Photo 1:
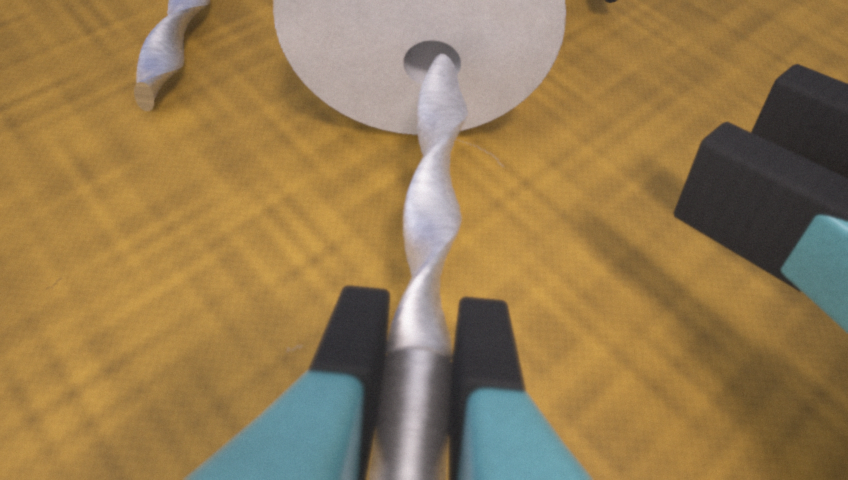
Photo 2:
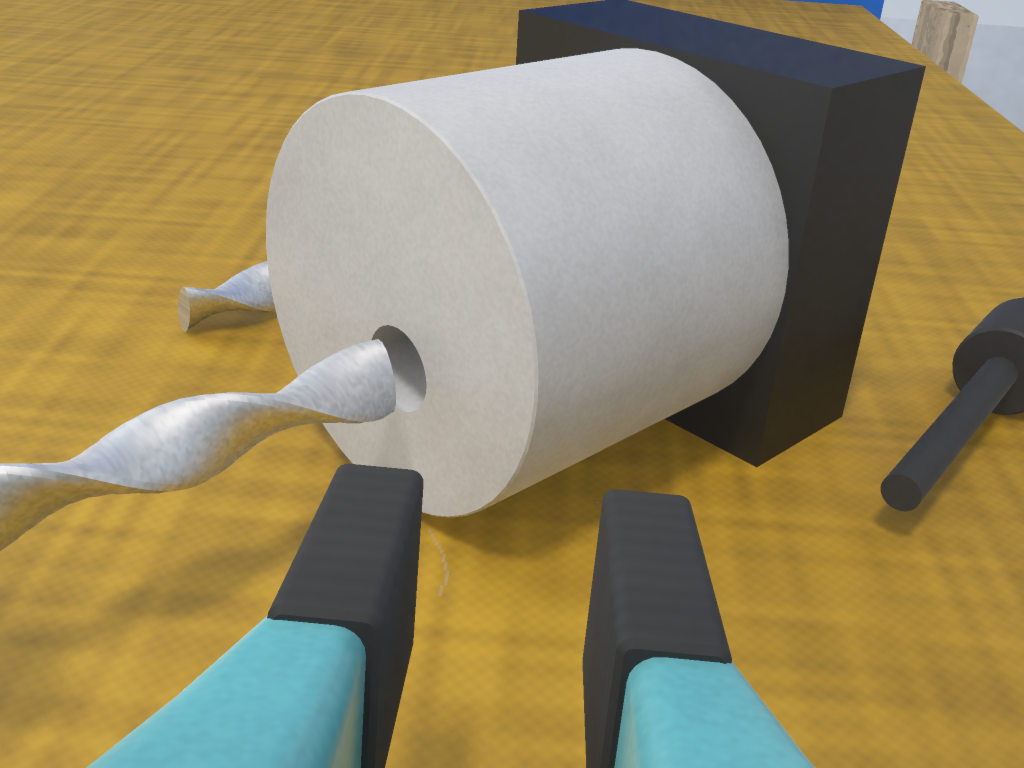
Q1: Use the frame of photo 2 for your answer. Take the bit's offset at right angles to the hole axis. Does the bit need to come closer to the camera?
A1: No.

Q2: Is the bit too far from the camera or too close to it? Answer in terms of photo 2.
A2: Too close to the camera, by 3 mm.

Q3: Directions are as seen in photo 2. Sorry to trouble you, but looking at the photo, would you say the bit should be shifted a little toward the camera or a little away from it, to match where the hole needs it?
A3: away

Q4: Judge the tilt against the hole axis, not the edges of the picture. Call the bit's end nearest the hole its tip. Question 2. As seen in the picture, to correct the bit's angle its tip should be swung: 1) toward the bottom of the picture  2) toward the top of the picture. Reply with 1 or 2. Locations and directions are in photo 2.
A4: 2

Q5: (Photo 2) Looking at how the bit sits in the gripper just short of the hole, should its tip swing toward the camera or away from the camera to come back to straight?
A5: Its tip should swing 2° away from the camera.

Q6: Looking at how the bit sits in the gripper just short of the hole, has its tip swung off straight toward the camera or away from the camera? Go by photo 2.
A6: Its tip has swung 2° toward the camera.
